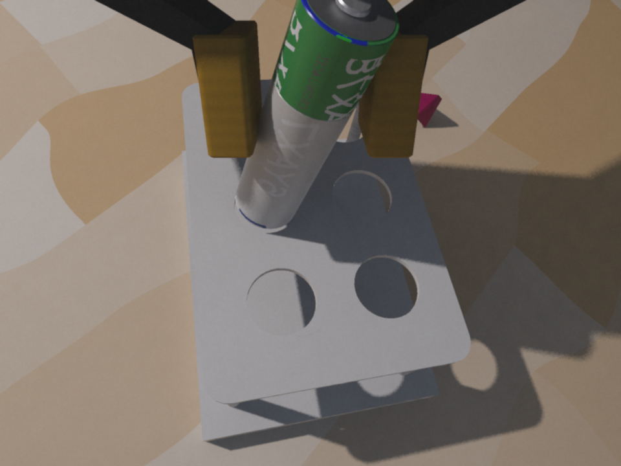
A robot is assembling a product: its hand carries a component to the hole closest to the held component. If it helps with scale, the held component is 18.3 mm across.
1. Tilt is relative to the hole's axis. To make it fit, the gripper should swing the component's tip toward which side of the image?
Right

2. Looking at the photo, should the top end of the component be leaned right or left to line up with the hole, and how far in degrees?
Left, 11°

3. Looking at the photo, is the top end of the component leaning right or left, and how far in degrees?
Right, 11°

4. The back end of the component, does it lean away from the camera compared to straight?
Yes

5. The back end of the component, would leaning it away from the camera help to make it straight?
No
